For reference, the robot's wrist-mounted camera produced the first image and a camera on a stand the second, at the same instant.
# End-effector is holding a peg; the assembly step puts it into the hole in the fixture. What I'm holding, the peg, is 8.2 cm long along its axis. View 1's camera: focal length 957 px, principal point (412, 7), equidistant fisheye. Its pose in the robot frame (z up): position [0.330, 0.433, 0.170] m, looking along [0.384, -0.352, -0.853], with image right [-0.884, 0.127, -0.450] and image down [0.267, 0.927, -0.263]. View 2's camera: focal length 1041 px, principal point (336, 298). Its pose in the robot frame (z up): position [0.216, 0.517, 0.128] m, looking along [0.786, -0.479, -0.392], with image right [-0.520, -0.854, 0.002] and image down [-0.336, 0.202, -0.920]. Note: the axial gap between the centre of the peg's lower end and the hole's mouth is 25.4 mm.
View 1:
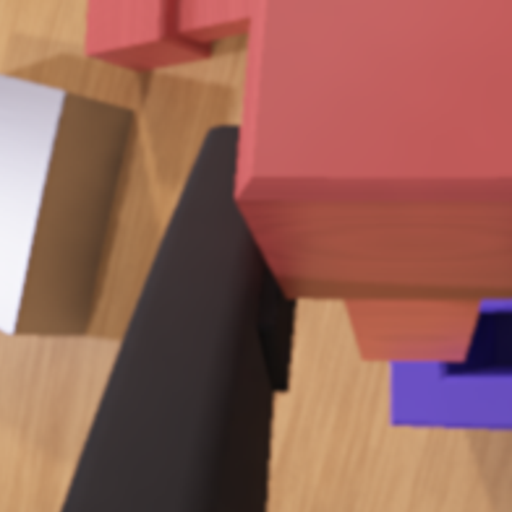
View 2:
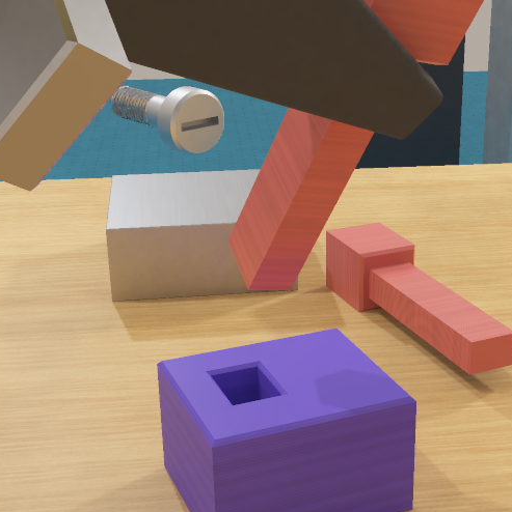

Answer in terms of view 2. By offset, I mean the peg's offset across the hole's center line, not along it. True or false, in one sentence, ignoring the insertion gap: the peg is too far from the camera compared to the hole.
True, it is too far from the camera.
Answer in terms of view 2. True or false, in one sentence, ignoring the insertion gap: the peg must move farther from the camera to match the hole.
False, it must not move farther from the camera.
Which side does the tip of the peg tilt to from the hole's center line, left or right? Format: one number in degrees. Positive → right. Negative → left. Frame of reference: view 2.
-21
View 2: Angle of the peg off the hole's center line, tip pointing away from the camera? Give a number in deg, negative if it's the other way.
22
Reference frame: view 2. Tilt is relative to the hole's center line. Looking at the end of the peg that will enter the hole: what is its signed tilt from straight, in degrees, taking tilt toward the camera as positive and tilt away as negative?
-22°
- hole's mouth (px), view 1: (486, 344)
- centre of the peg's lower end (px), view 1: (412, 328)
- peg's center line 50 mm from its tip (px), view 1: (412, 213)
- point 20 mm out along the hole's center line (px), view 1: (431, 351)
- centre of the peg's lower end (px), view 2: (258, 265)
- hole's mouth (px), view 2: (245, 382)
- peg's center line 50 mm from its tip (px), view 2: (360, 59)
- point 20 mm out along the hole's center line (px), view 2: (242, 293)
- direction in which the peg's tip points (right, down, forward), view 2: [-0.39, 0.68, 0.63]
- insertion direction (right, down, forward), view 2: [0.00, 0.92, 0.39]
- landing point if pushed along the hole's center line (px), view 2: (262, 379)
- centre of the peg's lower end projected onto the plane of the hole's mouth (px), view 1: (485, 322)
